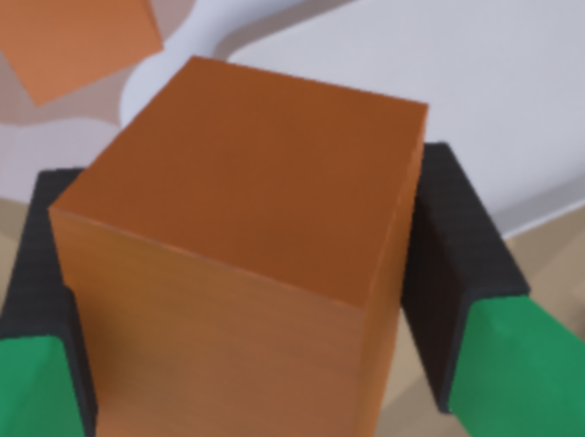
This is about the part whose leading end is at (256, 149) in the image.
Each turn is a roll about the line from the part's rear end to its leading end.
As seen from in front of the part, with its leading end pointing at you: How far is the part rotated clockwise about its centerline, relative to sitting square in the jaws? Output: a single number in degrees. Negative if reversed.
28.2

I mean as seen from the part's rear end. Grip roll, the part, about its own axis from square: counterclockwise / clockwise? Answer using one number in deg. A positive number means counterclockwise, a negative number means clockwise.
28.2

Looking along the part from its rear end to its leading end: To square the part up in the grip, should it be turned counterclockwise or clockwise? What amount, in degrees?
28.2° clockwise
